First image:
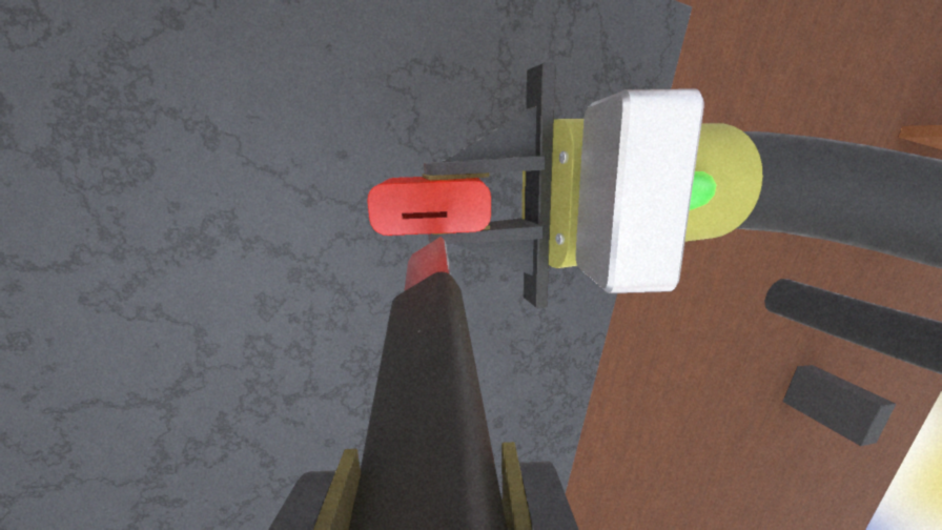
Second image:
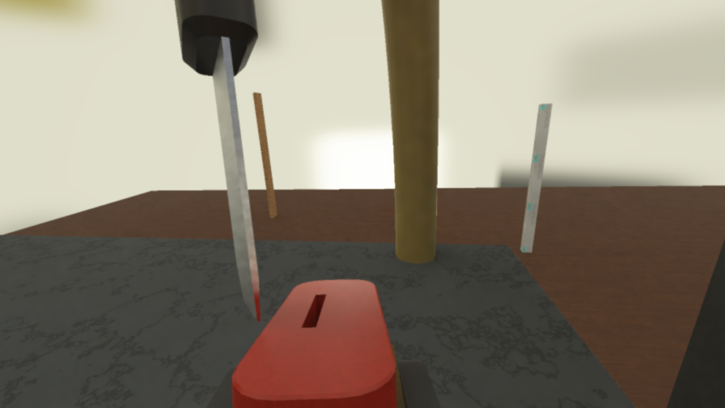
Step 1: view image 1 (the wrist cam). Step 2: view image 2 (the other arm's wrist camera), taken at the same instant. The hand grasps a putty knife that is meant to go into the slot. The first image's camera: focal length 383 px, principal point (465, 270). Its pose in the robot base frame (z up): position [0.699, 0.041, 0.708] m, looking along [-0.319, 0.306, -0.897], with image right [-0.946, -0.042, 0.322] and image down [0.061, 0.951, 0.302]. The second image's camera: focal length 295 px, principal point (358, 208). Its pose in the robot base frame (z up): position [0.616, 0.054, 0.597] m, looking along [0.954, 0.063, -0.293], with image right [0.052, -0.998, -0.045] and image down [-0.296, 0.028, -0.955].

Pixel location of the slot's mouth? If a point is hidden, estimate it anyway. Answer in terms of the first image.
(424, 215)
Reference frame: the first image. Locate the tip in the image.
(426, 246)
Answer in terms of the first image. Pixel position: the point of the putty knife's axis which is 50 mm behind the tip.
(426, 301)
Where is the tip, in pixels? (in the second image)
(251, 309)
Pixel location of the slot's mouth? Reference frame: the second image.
(315, 308)
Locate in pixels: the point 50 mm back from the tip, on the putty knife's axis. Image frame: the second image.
(217, 42)
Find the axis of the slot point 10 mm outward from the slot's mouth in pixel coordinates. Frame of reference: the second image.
(314, 256)
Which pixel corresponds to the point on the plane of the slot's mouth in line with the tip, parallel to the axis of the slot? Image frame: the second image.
(251, 310)
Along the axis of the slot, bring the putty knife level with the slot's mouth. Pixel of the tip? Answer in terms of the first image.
(426, 245)
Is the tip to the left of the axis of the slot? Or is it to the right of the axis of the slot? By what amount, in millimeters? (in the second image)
Left, 12.0 mm
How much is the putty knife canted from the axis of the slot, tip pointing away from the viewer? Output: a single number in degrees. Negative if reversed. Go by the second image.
1.7
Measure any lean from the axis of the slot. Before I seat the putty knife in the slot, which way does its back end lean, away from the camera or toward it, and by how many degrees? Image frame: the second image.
Toward the camera, by 1.7 degrees.
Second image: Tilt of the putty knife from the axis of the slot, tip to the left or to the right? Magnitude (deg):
Right, 4.7°
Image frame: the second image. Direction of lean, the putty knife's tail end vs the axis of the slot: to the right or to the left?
Left
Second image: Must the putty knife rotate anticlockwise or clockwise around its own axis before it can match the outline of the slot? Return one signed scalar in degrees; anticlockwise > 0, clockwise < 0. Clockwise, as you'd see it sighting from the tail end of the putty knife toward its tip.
-29.7
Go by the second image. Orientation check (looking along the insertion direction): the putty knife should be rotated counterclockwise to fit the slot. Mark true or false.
False
